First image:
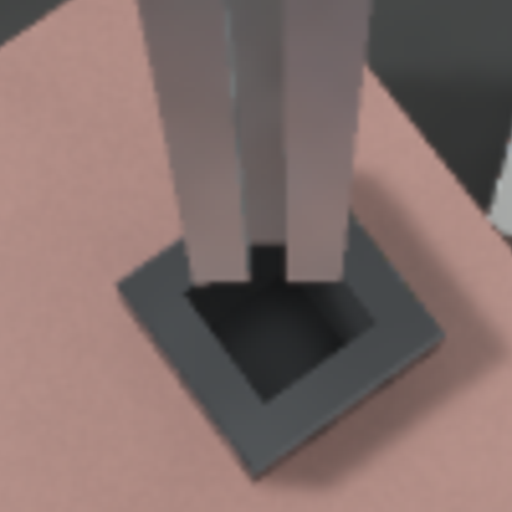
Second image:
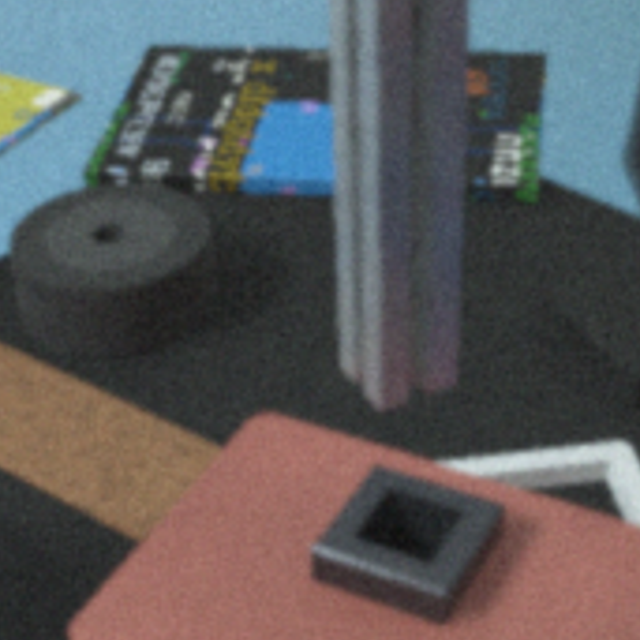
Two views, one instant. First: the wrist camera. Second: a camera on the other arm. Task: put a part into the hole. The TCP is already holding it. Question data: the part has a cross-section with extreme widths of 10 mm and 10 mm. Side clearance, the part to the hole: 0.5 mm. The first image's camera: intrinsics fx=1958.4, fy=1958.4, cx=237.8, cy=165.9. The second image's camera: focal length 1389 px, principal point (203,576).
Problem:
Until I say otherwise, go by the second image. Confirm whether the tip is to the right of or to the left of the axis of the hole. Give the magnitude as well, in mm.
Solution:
2 mm left
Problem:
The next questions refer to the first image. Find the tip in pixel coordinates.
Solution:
(266,211)
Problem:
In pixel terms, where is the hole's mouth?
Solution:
(279,308)
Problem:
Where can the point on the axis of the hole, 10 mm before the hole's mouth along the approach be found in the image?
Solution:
(282,280)
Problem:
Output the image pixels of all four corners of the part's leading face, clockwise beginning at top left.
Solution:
(194,142), (338,141), (340,282), (193,282)
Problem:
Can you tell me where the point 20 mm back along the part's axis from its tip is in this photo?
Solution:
(263,120)
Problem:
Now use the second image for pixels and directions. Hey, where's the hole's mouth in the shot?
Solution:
(409,524)
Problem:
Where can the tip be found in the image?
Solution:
(397,375)
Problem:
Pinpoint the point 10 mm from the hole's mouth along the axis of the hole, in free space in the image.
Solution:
(411,465)
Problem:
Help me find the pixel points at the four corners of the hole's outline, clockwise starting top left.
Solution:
(388,486), (465,511), (430,564), (351,537)
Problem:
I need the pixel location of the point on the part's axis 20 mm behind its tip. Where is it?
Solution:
(397,226)
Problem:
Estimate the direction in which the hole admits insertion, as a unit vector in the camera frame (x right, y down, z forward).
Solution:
[0.07, 0.71, 0.70]
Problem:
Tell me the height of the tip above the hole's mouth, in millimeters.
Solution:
23
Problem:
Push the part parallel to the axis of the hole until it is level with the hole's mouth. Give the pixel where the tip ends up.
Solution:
(393,518)
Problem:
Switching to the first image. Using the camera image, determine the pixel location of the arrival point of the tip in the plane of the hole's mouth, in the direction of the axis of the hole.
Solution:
(263,285)
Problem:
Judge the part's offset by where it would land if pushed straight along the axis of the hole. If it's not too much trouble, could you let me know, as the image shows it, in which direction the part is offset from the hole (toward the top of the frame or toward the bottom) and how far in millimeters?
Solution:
Toward the top of the frame, 2 mm
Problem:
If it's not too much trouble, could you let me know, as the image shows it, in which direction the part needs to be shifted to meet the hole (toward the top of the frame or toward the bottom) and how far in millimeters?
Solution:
Toward the bottom of the frame, 2 mm
